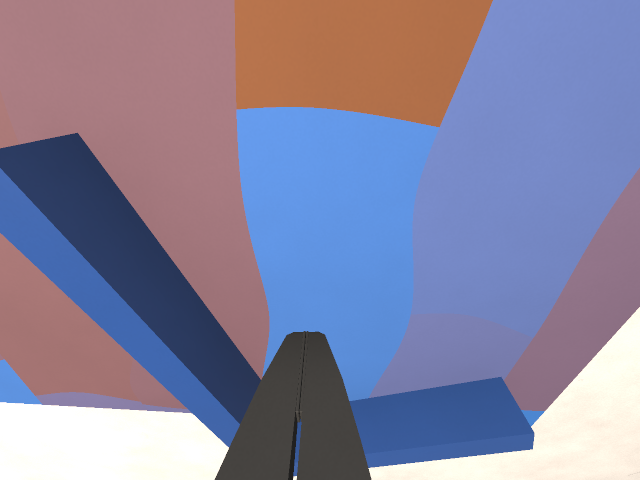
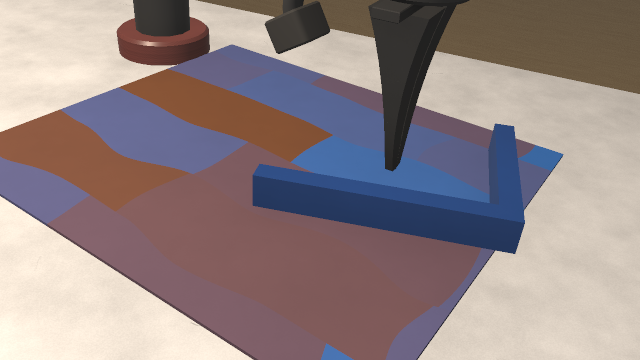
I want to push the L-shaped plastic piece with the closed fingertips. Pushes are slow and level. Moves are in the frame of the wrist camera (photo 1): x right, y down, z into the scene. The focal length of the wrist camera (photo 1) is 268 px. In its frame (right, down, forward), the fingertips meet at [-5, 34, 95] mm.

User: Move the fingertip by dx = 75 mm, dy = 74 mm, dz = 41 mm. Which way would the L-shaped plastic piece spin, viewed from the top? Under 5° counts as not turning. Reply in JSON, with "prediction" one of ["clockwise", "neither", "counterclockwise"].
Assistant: {"prediction": "clockwise"}

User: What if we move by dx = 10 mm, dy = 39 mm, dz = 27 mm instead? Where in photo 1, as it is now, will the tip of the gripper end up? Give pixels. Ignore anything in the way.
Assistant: [330, 401]
